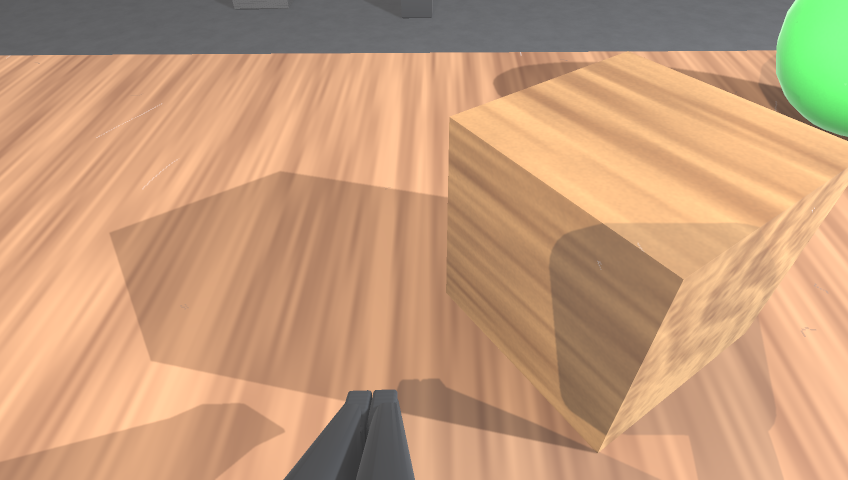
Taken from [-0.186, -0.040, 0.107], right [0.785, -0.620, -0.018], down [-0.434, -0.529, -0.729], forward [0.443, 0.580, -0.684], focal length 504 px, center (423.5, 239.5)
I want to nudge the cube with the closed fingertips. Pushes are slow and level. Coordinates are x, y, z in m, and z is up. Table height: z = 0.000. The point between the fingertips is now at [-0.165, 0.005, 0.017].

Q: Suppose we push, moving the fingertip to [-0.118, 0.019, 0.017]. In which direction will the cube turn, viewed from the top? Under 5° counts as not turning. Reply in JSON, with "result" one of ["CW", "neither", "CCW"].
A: {"result": "CW"}

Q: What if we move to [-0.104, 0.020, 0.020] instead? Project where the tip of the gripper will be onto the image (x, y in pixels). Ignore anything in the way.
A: [536, 224]

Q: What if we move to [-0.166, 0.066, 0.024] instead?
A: [230, 221]

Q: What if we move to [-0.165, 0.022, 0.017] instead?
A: [329, 351]

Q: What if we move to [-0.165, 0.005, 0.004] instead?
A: [378, 436]

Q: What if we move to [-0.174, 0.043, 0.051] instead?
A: [201, 194]

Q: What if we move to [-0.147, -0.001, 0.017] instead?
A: [464, 374]
